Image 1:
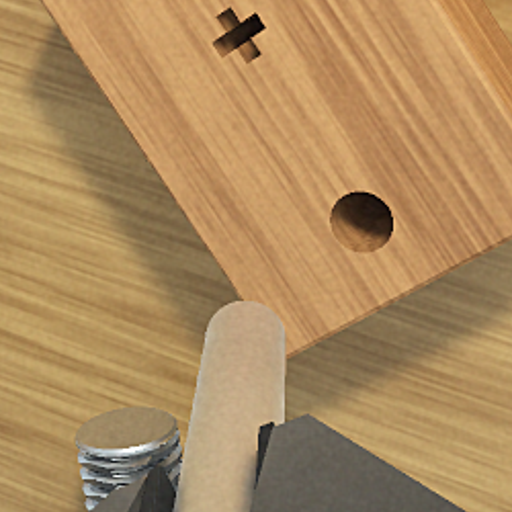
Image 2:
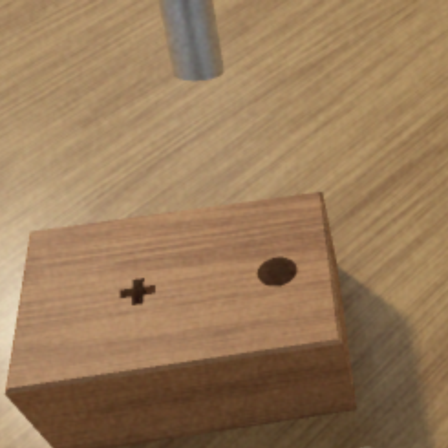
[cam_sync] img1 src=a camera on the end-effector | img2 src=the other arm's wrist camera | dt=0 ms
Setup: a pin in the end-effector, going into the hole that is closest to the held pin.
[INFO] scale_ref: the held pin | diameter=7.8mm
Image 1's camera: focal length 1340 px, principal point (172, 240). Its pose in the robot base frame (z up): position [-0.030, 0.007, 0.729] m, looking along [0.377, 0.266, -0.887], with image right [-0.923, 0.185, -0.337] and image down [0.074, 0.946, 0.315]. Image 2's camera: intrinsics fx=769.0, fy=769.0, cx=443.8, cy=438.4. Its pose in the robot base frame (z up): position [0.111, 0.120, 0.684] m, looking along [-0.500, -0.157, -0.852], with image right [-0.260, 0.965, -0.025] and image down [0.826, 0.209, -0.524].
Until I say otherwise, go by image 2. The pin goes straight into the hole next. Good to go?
No. Tilt the pin's tail end 7.6 deg left and 13.3 deg to the near side, pivoting on its leading end. Move the pin 2.9 mm right. Then push it straight in.

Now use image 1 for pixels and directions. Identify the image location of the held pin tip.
(245, 338)

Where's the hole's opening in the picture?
(361, 222)

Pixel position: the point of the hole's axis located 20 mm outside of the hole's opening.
(324, 275)

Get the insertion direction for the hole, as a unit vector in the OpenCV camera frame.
[0.34, -0.32, 0.89]

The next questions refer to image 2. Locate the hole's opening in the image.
(277, 271)

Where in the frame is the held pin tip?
(198, 72)

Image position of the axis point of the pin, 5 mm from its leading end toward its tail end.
(192, 37)

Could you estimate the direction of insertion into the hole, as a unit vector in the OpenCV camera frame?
[0.02, 0.52, 0.85]

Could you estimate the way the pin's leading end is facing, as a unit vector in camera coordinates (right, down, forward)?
[-0.03, 0.73, 0.69]

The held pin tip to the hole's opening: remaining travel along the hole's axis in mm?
44.9 mm

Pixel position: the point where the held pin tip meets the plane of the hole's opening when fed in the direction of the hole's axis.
(263, 274)

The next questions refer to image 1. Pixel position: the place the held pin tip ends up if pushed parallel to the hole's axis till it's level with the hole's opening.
(347, 204)

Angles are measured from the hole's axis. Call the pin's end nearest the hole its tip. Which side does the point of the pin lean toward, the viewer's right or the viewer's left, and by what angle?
The viewer's left, 14.7°

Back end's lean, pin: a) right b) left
a
